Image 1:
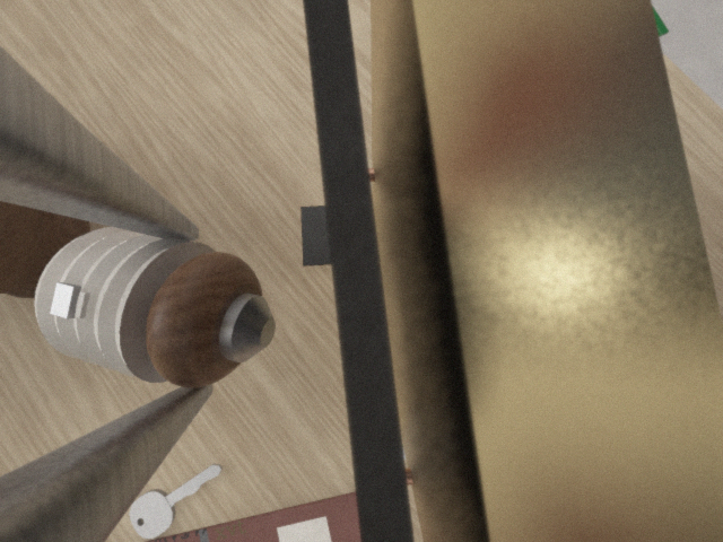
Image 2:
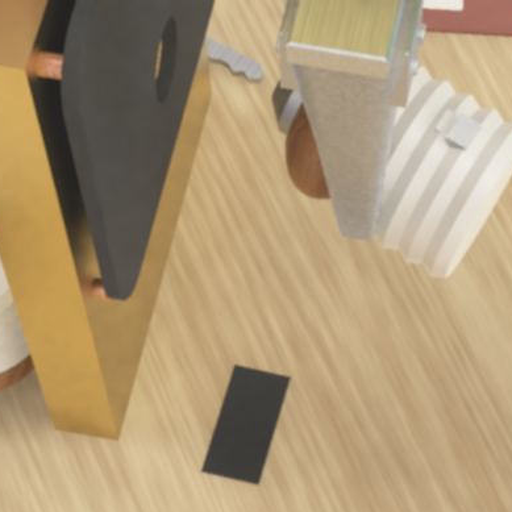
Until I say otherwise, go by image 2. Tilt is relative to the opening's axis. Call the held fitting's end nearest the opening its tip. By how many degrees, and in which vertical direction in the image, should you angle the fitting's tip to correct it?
21° down
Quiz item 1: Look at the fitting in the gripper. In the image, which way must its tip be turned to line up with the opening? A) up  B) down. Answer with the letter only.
B
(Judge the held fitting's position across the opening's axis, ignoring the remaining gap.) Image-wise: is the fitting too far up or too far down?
Too far down
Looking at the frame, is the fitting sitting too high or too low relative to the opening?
Too low
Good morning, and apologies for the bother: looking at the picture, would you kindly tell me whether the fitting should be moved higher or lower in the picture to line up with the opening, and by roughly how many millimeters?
Higher, by 1.3 mm
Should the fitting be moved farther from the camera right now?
No
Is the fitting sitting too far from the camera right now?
Yes
